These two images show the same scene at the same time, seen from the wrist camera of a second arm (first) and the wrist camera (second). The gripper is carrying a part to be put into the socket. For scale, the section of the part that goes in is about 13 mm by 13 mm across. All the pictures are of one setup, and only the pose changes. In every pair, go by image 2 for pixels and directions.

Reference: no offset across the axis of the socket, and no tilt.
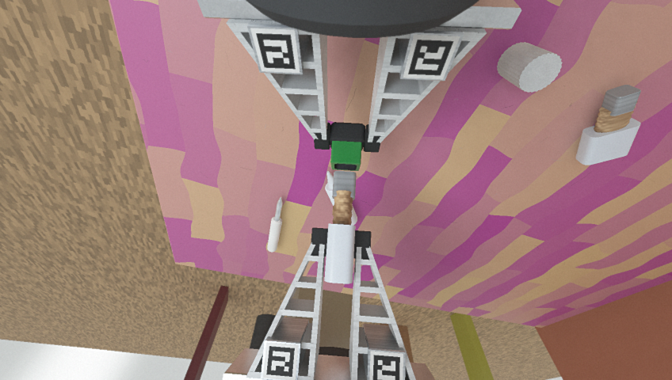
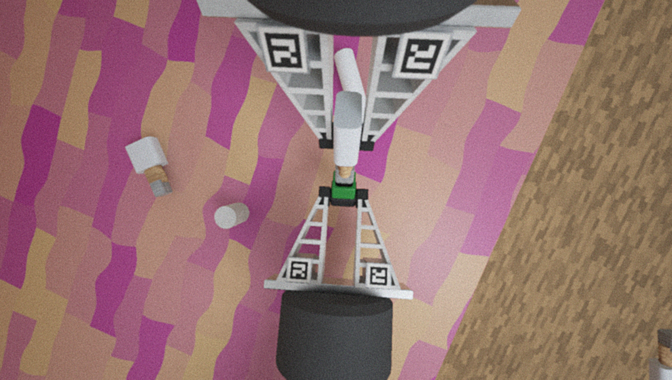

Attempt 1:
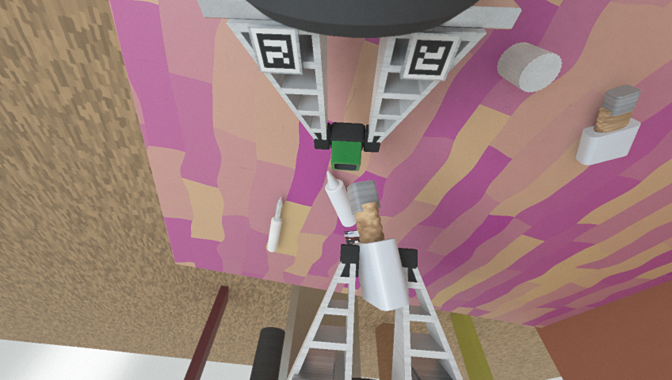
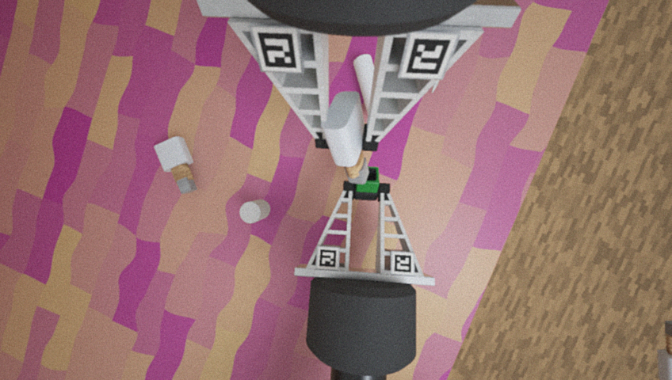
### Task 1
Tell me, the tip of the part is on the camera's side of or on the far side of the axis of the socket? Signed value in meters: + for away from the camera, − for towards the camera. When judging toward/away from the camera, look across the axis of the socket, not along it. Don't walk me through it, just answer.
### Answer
-0.0140
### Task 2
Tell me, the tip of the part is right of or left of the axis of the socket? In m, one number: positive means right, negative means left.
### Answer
-0.0067
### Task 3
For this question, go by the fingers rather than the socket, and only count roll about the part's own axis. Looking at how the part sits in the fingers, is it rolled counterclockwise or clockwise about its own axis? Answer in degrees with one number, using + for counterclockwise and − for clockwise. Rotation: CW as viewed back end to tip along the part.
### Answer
-15
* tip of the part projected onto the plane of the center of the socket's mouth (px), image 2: (357, 186)

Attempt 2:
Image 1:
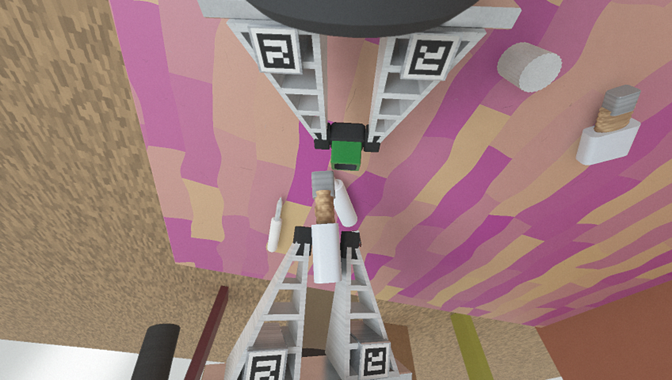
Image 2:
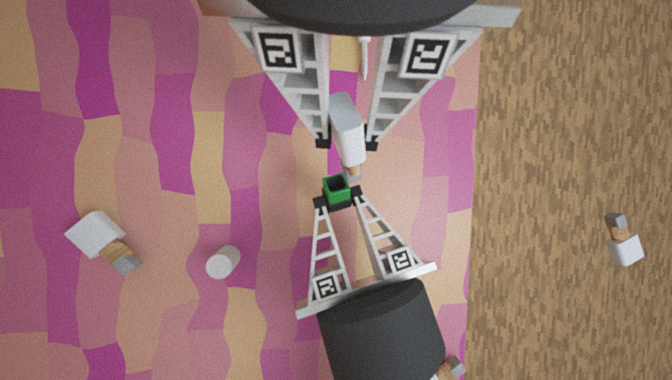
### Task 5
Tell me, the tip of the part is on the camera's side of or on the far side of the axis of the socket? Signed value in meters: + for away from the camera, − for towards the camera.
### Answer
+0.0041
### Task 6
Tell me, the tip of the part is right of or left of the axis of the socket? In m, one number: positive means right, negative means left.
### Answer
+0.0124
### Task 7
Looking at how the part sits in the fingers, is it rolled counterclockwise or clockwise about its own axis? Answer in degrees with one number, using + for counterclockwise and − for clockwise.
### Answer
+21
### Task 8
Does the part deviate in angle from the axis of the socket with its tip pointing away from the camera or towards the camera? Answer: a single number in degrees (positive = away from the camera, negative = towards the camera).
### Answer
+3
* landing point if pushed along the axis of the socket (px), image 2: (352, 178)
